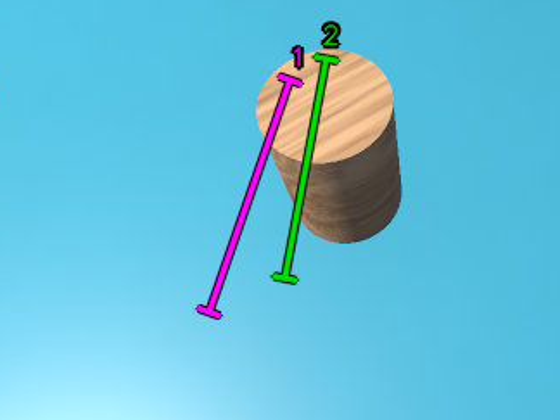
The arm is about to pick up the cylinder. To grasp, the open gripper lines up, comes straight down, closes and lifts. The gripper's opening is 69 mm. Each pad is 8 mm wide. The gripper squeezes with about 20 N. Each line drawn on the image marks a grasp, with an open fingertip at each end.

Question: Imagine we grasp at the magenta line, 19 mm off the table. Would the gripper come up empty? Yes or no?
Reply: Yes
